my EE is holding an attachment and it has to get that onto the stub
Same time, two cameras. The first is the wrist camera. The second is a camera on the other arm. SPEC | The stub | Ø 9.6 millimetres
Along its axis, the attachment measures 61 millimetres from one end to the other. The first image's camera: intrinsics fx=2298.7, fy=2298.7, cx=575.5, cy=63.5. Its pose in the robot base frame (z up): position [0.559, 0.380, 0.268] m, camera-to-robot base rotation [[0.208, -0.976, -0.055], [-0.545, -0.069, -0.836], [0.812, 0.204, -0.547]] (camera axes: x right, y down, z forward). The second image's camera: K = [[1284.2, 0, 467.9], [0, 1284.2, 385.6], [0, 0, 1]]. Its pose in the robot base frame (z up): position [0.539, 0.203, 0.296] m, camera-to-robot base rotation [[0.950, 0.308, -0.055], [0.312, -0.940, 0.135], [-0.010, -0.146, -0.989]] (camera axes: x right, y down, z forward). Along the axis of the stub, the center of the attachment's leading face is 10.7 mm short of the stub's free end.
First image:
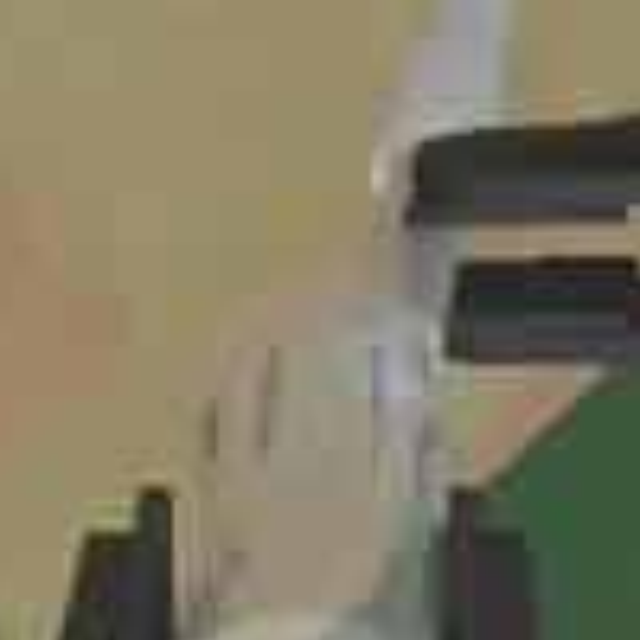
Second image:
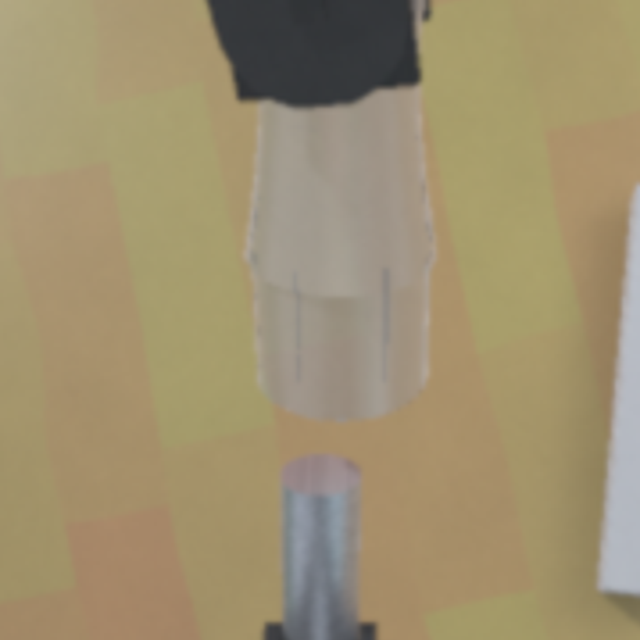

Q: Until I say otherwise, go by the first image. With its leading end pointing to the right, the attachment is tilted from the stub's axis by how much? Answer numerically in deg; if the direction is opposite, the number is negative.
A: -5

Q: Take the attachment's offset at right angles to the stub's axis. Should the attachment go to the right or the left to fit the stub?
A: It should go to the right.

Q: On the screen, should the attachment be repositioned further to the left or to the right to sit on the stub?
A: It should be repositioned further to the right.

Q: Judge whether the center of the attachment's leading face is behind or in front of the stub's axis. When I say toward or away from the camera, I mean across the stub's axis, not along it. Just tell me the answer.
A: in front

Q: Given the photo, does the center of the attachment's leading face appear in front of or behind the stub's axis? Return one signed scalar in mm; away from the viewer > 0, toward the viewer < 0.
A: -0.9
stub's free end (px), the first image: x=390, y=353
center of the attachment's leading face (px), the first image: x=324, y=376
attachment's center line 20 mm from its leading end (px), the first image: x=317, y=476
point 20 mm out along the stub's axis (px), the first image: x=371, y=443
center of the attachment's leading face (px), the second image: x=342, y=376
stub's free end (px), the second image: x=320, y=474
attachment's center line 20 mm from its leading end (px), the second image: x=341, y=221
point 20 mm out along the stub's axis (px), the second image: x=320, y=321
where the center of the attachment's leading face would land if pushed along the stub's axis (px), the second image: x=341, y=454
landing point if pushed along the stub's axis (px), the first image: x=336, y=332
